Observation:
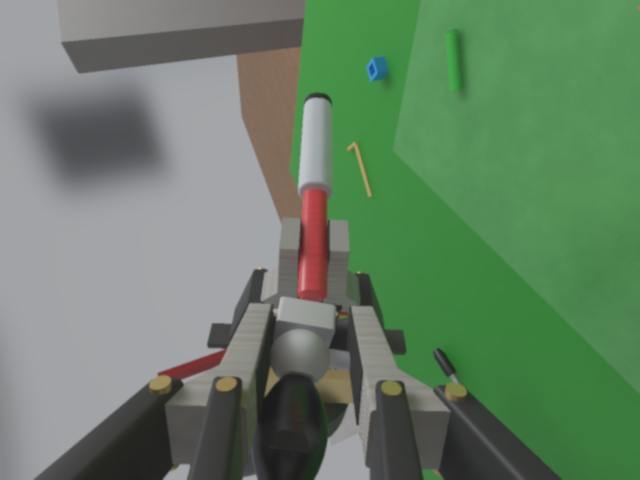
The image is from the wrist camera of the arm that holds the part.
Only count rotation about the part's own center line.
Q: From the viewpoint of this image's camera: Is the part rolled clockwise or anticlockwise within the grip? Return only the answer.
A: clockwise
